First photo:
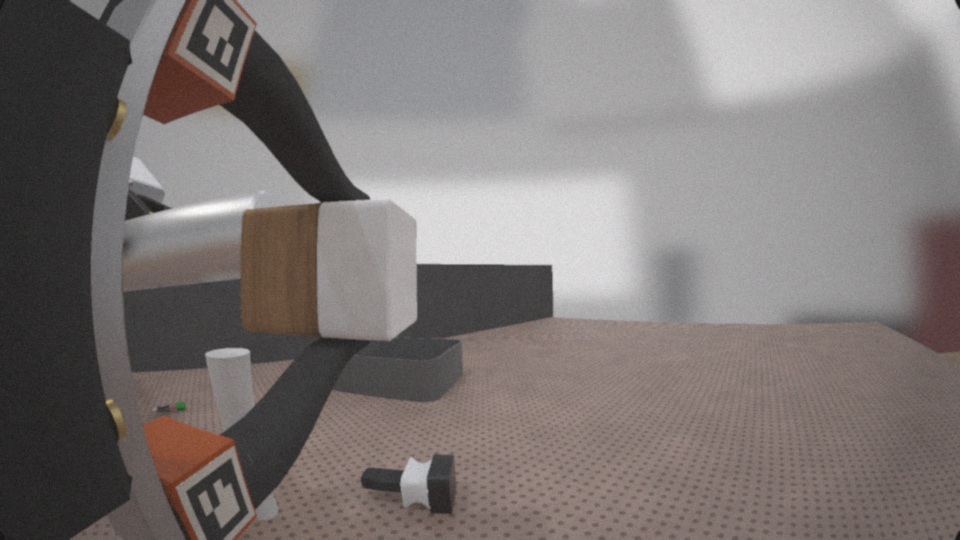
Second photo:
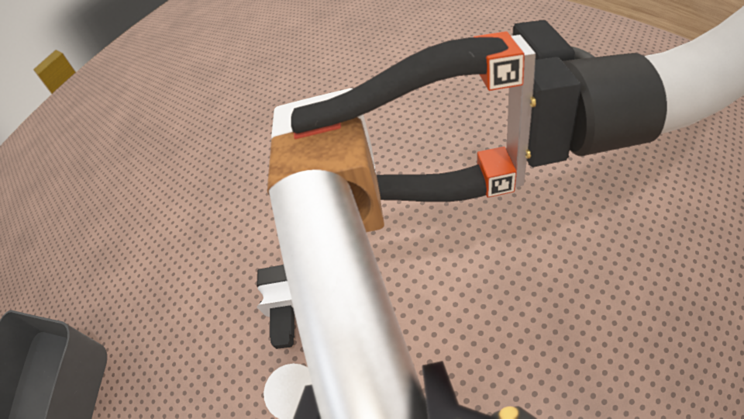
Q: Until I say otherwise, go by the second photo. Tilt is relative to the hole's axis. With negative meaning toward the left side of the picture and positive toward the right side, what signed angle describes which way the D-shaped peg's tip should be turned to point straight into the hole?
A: +11°
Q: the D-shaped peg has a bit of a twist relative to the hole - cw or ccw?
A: ccw
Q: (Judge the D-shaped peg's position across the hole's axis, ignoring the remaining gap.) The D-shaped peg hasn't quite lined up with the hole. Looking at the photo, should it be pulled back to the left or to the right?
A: It should be pulled back to the right.
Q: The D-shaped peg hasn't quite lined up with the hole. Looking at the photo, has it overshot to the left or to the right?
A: It has overshot to the left.
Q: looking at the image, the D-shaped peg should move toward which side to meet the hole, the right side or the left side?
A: the right side
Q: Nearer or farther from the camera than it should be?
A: nearer
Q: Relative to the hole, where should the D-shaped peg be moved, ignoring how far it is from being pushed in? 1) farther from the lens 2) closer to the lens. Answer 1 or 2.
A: 1
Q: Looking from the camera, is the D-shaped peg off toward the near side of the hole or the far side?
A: Near side
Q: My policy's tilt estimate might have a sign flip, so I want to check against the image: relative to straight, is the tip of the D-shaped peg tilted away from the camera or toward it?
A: The tip is tilted toward the camera.
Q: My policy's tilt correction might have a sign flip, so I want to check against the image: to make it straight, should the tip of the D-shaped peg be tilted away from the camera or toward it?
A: The tip should be tilted away from the camera.
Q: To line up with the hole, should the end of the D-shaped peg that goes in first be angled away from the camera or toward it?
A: away
